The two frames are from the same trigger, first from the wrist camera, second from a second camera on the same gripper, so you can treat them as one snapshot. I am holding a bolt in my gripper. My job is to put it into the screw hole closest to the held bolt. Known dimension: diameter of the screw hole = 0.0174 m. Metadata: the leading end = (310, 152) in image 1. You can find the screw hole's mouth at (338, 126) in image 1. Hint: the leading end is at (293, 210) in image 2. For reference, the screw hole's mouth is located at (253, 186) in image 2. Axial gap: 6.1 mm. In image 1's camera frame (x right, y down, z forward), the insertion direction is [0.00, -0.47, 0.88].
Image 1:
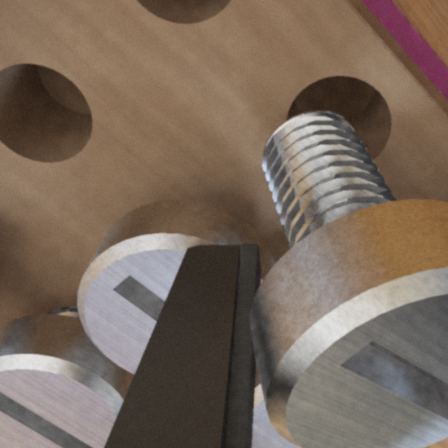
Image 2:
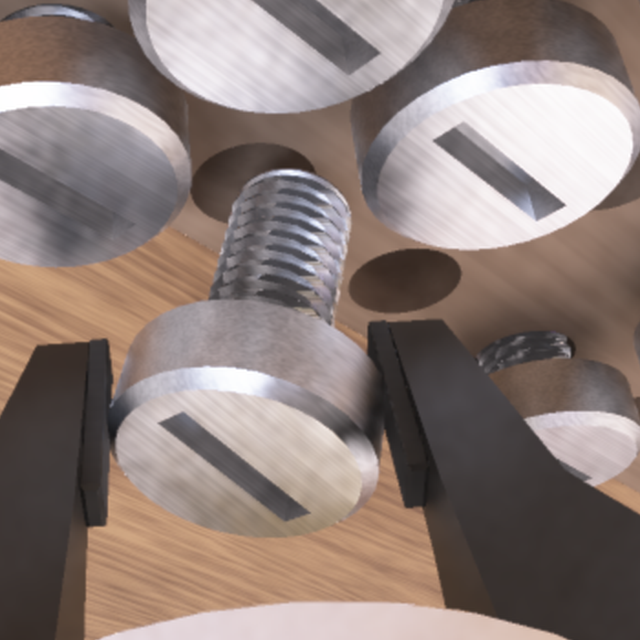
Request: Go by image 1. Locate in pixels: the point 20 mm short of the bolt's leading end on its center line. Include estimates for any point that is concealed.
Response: (349, 237)
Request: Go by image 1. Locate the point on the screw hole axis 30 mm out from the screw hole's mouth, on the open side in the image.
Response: (352, 227)
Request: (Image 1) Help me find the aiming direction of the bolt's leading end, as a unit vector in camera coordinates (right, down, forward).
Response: [-0.25, -0.59, 0.77]
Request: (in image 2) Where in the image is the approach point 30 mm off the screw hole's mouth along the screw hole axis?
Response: (272, 373)
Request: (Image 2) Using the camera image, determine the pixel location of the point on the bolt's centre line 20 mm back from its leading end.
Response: (269, 320)
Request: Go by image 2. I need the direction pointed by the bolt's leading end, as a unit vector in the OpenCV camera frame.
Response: [0.22, -0.73, 0.64]
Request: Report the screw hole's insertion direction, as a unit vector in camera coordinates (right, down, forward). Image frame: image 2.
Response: [-0.04, -0.84, 0.55]
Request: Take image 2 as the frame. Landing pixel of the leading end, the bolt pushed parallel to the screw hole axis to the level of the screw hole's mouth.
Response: (288, 175)
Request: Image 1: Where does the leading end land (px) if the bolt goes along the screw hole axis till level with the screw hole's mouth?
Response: (309, 135)
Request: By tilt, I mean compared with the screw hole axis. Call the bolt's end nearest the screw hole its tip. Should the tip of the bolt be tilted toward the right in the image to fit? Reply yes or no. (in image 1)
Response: yes
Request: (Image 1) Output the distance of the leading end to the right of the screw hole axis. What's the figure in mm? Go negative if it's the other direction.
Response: -4.9
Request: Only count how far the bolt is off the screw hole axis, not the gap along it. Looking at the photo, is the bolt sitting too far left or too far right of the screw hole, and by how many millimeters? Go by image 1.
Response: Too far left, 4.9 mm
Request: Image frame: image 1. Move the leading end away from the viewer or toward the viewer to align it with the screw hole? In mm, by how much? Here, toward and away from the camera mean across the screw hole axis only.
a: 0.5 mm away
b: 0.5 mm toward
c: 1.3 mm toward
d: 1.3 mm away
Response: c
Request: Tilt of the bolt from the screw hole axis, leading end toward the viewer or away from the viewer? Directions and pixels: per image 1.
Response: Toward
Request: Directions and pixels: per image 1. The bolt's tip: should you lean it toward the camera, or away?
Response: away
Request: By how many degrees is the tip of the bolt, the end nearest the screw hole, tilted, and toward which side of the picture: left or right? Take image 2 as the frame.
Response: 13° to the right
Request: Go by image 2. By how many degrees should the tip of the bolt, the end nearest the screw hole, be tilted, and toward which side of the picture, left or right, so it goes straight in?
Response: 13° to the left
